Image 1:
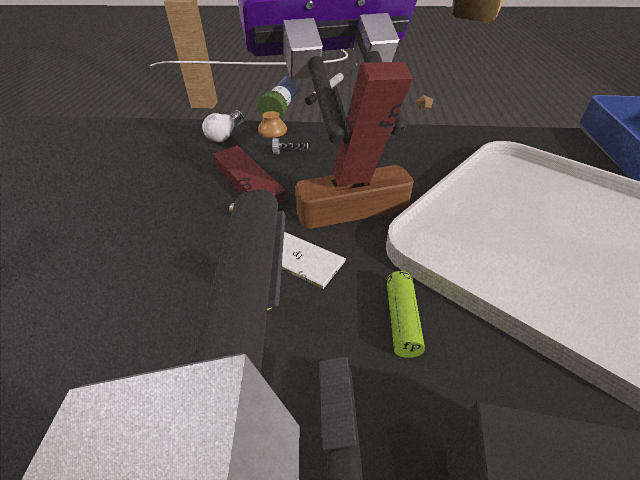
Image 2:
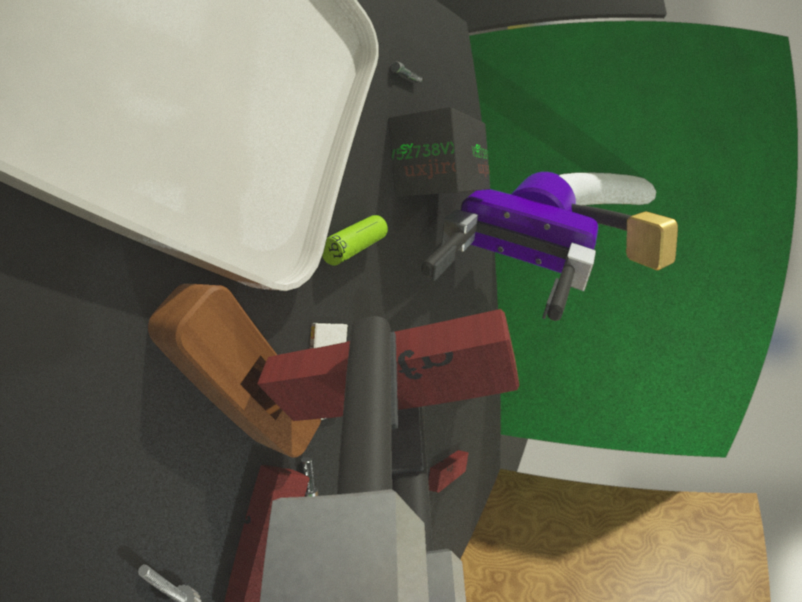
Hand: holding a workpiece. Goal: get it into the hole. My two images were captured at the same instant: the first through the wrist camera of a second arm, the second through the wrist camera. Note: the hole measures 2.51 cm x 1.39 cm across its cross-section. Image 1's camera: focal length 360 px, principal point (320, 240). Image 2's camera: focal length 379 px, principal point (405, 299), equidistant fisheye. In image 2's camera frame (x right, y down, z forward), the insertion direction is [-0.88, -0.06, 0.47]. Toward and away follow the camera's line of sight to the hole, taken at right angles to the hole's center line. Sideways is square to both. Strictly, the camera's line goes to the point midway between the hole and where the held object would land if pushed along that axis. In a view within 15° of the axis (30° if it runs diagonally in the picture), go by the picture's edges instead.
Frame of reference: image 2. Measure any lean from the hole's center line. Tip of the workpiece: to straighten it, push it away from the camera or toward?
Away

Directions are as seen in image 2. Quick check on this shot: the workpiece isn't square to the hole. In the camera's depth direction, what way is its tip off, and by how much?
Toward the camera, 5°

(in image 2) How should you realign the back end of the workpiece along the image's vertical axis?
Tilt it down

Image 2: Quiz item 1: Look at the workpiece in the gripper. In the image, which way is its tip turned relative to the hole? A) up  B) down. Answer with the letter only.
B
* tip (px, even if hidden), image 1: (351, 177)
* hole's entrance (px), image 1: (350, 182)
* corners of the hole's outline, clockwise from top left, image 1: (331, 180), (363, 174), (370, 185), (336, 191)
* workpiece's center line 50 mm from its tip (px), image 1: (369, 123)
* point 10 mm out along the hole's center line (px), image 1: (351, 170)
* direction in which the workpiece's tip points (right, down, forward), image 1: [-0.13, 0.48, 0.87]
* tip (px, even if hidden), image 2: (278, 390)
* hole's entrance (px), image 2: (268, 389)
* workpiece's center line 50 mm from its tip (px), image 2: (403, 371)
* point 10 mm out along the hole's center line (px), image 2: (285, 394)
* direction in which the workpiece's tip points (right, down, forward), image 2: [-0.94, 0.22, 0.27]
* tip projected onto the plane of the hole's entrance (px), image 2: (269, 387)
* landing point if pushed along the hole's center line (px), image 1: (350, 183)

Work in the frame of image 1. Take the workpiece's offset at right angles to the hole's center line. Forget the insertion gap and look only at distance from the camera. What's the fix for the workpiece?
Move it away from the camera.

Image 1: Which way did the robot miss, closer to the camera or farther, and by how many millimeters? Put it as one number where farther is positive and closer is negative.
-1.1 mm
